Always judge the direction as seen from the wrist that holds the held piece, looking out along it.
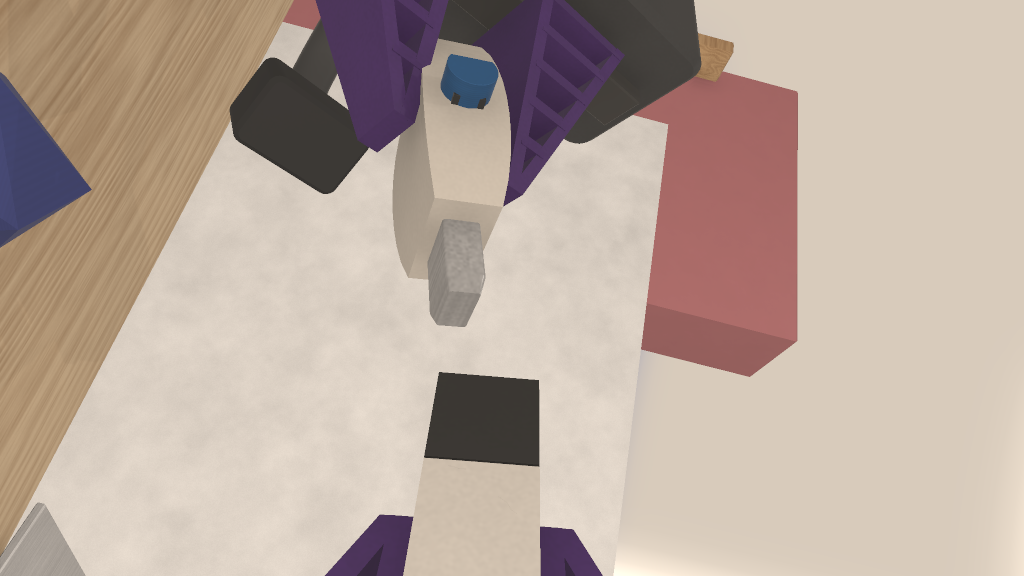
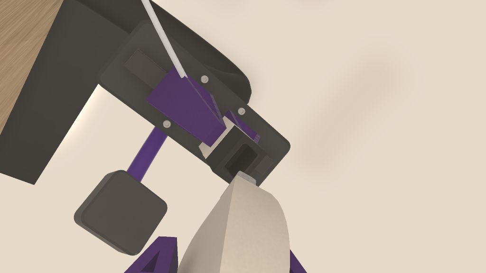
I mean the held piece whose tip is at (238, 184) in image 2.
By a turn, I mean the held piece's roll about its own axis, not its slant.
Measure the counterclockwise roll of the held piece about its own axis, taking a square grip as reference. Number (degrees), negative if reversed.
-26

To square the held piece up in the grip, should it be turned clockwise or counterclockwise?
counterclockwise
